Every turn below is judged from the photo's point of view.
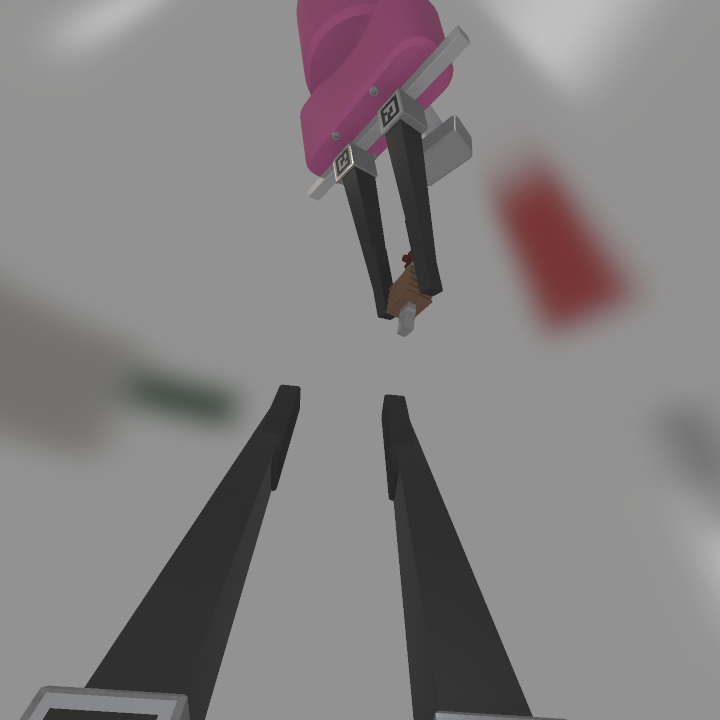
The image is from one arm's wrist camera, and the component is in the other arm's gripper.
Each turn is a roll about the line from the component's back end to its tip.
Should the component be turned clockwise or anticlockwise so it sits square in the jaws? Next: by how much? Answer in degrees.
14° clockwise

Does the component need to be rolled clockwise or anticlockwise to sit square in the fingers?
clockwise
